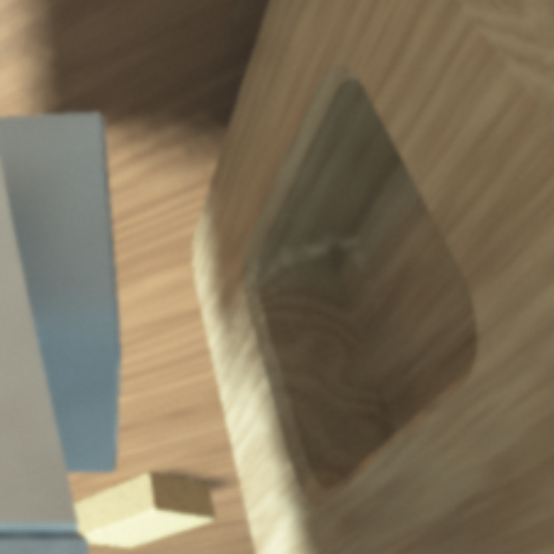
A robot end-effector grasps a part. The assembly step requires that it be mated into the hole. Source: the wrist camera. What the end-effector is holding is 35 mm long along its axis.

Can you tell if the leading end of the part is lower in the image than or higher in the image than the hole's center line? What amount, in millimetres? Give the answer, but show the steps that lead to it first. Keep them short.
Leading end at (110, 300), hole at (320, 294)
Gap along the axis ≈ 29.9 mm
Pushed straight in, it lands at (295, 296)
Its miss has a component of 1.6 px toward the bottom of the picture
Scale that way ≈ 6.78 px/mm
Offset = 1.6 / 6.78 = 0.2 mm
Answer: 0.2 mm lower
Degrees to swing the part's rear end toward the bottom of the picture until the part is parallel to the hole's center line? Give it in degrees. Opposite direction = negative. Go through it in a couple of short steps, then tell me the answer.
Leading end at (110, 300)
10 mm back along its center line: (47, 301)
If it were straight, that would be at (47, 302)
The difference has a component of 0.3 px toward the top of the picture
At about 6.47 px/mm, that's 0.3 / 6.47 = 0.0 mm
Its rear end leans asin(0.0 / 10) = 0° that way
Answer: 0
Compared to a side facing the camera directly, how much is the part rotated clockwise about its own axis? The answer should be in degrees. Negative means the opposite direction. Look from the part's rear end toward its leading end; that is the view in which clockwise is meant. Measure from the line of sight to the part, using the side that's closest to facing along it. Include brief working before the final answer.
Across its leading end, its midline runs from (103, 204) to (118, 422)
Square to the camera, that would run from (104, 185) to (116, 426)
So it's rolled about 27° anticlockwise
Answer: -27
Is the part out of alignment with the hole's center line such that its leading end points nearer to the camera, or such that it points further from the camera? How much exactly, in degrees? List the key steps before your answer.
If it were straight, the part would be seen about 82° from end-on
It's seen about 88° from end-on
Its rear end leans 88 - 82 = 6° further from the camera, so its leading end points nearer to the camera
Answer: 6° nearer
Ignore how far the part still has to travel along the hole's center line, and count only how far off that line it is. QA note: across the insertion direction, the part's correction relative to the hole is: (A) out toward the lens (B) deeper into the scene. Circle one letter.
A
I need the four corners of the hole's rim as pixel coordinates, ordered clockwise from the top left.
(337, 58), (483, 340), (305, 501), (241, 271)
